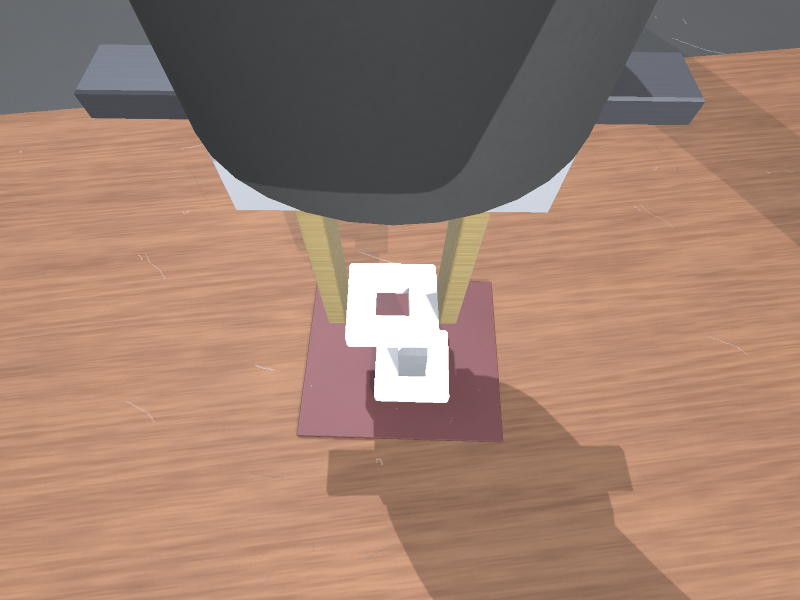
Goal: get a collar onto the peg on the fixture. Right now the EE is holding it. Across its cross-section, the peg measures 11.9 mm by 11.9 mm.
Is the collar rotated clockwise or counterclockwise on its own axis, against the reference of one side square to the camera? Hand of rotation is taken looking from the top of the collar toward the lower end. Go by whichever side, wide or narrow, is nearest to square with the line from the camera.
Counterclockwise
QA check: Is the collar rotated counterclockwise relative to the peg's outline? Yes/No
Yes
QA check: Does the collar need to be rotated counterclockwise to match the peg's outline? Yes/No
No
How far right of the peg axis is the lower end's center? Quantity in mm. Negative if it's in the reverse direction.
-8.0
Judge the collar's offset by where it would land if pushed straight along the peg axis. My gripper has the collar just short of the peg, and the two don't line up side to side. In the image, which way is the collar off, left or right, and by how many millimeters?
Left, 8.0 mm
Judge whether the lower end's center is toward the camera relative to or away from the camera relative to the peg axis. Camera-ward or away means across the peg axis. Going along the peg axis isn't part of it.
Away
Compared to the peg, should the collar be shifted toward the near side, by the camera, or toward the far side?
Toward the near side, 8.3 mm.
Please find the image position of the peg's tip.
(413, 341)
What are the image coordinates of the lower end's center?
(392, 307)
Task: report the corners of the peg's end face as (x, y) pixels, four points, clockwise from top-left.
(398, 327), (427, 328), (427, 355), (397, 355)
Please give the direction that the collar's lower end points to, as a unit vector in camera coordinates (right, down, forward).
[-0.04, 0.50, 0.87]
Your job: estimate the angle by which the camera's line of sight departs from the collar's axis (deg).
29°
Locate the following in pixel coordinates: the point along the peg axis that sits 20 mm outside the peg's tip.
(413, 321)
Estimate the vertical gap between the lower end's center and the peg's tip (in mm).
15.5 mm
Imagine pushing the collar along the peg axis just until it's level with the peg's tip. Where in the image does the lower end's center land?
(393, 323)
